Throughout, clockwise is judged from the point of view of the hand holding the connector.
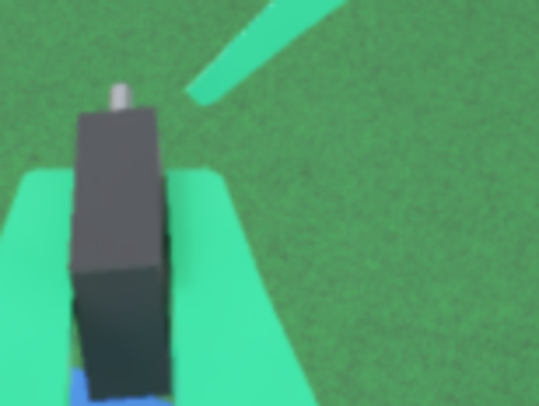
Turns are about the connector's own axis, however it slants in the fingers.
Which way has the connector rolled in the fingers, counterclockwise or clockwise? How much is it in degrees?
6.7° counterclockwise
